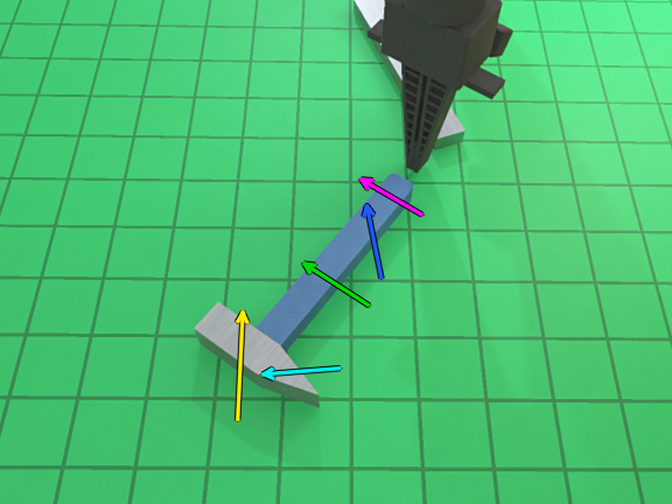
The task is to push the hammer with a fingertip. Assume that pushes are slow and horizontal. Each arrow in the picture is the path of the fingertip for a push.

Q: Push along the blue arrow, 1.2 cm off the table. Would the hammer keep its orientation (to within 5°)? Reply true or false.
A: false
